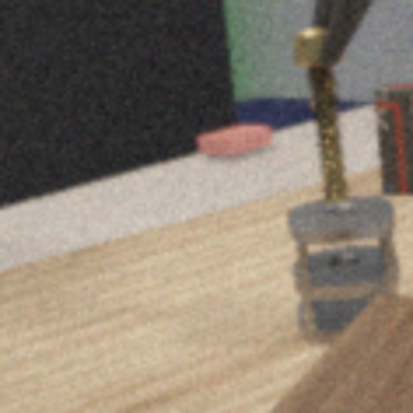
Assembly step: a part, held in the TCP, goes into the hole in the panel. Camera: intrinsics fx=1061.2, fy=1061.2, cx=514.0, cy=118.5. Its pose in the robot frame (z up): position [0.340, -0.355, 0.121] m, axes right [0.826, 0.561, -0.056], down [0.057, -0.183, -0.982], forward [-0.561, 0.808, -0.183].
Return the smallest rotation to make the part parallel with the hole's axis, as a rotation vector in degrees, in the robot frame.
[7, 10, 0]

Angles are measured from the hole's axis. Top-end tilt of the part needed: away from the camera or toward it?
The top end needs tilting 12° toward the camera.

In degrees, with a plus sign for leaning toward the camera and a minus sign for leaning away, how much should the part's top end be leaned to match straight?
+12°

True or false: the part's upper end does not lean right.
true

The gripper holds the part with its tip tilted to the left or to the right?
The tip is tilted to the right.

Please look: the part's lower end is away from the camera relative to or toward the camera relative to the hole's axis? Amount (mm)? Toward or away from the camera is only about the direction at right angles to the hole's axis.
Unclear from this view: probably between 16 mm toward and 2 mm away. I'd look again from closer, or from another side.

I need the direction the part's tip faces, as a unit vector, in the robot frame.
[0.17, -0.12, -0.98]

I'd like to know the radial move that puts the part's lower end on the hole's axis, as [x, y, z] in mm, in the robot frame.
[-1.6, 2.5, 0.0]
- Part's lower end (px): (337, 202)
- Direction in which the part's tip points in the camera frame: [0.13, 0.99, -0.01]
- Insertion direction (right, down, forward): [0.06, 0.98, 0.18]
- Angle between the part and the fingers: 26°
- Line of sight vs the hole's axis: 75°
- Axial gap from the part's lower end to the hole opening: 3 mm
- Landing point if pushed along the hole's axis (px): (337, 210)
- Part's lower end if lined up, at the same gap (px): (338, 199)
